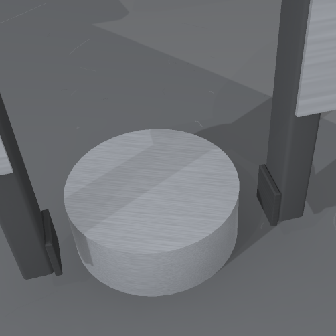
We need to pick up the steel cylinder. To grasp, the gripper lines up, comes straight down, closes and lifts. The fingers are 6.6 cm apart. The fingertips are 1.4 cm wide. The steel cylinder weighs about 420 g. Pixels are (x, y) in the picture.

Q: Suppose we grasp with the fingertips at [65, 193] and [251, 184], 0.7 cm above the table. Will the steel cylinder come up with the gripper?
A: Yes.
